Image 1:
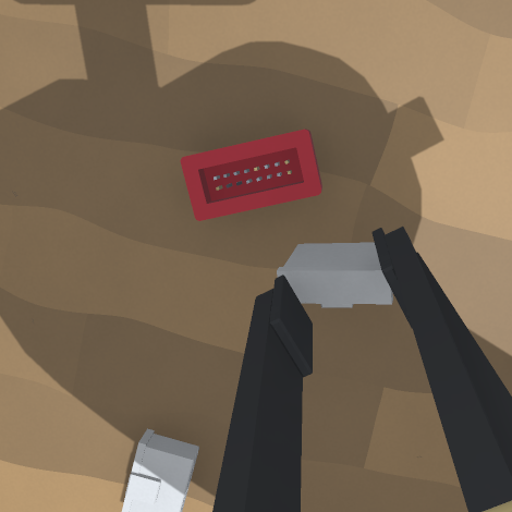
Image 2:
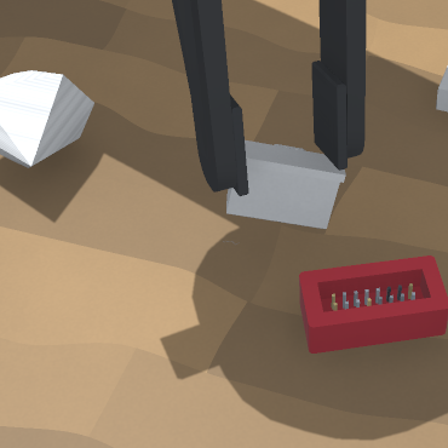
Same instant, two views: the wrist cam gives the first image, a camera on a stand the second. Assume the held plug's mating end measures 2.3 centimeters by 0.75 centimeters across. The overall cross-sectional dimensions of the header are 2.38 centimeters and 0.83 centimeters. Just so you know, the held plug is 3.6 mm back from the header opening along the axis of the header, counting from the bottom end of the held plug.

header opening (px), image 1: [251, 176]
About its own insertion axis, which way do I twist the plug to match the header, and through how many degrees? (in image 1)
Counterclockwise, through 6.8 degrees.
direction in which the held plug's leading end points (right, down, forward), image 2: [-0.27, 0.84, 0.46]
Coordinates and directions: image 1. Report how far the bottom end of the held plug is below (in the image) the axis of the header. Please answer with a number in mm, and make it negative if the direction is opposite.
18
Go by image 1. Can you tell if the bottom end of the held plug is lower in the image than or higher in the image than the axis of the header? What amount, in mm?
lower, 18 mm
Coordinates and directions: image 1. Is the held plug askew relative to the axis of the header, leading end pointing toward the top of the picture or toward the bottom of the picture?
up
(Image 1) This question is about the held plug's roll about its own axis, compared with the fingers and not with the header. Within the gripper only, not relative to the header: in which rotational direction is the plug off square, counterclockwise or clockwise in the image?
Clockwise
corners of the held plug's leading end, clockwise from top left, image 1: [298, 243], [395, 241], [398, 271], [303, 271]
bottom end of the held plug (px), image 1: [347, 257]
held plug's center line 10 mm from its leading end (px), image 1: [338, 276]
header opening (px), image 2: [374, 289]
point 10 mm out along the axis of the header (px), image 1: [244, 179]
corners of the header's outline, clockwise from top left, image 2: [317, 282], [422, 268], [431, 297], [323, 312]
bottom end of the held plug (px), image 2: [276, 213]
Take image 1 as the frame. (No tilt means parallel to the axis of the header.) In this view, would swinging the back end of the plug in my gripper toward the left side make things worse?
Yes
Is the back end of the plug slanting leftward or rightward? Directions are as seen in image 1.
It slants leftward.
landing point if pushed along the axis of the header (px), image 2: [276, 224]
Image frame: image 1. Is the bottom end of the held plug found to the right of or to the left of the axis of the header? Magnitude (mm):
right, 23 mm
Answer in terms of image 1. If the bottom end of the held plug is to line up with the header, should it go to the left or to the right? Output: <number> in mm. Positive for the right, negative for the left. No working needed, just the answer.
-23
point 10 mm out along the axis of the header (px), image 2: [376, 259]
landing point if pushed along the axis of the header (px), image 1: [347, 254]
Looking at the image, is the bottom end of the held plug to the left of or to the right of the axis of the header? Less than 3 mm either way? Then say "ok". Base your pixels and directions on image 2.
left
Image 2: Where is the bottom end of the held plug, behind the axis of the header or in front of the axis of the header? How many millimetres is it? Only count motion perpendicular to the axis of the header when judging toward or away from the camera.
behind, 19 mm
